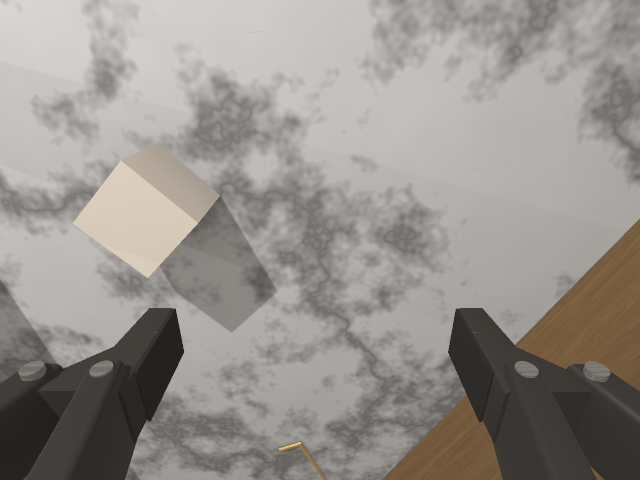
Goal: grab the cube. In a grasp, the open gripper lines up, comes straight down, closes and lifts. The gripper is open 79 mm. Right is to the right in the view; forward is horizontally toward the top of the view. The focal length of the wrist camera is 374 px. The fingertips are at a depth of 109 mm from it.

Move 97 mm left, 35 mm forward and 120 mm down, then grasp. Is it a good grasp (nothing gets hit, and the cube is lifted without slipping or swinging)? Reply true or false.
false

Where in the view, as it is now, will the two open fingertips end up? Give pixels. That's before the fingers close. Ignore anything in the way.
(68, 137) and (212, 137)

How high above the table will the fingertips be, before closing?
21 mm

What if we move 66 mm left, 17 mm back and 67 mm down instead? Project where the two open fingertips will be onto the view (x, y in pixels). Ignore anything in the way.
(94, 268) and (261, 268)

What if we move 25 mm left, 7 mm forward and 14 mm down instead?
(114, 284) and (363, 284)

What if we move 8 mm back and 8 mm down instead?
(192, 336) and (440, 336)

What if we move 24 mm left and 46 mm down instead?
(161, 257) and (356, 257)

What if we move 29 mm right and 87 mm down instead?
(296, 220) and (453, 220)

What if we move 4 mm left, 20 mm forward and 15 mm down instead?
(176, 247) and (433, 247)

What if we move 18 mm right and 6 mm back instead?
(244, 347) and (509, 348)
